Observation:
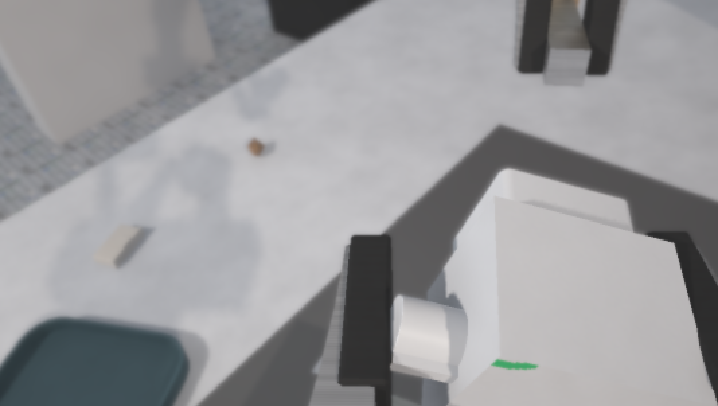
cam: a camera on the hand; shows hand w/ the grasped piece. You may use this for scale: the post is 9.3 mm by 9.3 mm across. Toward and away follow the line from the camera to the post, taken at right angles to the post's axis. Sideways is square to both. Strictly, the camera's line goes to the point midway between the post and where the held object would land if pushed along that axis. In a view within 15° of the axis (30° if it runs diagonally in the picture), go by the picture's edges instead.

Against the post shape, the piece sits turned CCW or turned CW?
CW
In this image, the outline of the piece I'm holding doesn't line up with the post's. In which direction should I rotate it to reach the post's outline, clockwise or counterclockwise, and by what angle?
Counterclockwise, 18°.
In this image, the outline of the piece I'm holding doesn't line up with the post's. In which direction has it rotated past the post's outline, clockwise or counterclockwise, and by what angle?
Clockwise, 18°.
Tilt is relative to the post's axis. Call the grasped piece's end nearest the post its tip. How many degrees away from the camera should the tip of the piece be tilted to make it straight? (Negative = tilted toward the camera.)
12°
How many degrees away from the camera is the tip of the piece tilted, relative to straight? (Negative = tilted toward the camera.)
-12°
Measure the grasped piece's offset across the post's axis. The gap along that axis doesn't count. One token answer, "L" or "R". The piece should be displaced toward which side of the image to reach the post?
R
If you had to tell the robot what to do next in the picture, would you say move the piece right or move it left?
I'd say move it right.
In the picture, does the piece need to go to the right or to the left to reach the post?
It needs to go to the right.
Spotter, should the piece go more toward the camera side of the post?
No
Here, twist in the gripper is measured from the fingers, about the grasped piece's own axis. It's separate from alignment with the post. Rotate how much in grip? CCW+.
+18°
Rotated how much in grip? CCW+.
-18°
